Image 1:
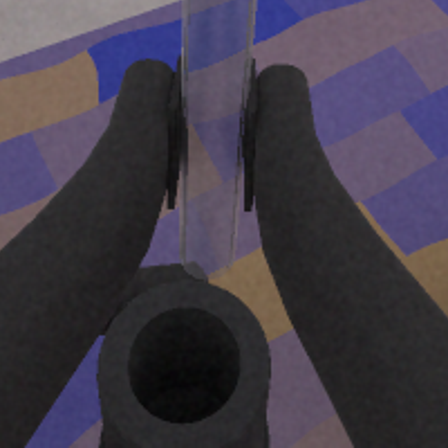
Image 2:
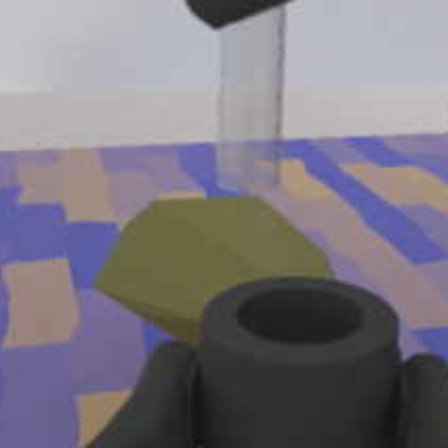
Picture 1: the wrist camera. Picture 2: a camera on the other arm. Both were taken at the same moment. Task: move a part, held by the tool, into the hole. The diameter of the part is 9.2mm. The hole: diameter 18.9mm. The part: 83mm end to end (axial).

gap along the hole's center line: 18.2 mm
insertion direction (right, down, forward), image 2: [-0.03, 0.96, 0.28]
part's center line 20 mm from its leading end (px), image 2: [251, 48]
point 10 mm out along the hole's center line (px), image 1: [184, 332]
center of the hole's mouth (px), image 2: [300, 314]
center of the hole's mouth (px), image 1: [184, 362]
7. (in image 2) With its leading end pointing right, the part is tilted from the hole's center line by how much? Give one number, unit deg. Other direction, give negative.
-1
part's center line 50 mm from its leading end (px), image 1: [217, 42]
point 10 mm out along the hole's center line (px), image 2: [302, 251]
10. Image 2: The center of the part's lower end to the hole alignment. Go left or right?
right
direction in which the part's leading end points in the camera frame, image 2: [-0.04, 0.96, 0.27]
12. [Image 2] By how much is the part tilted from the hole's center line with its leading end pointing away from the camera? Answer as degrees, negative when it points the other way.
-1
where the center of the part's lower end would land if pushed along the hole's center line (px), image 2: [247, 298]
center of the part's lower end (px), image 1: [207, 252]
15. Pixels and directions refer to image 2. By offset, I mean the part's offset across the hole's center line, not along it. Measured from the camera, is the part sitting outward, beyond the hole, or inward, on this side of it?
Outward
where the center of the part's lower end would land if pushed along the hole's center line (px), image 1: [206, 310]
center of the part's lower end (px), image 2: [248, 184]
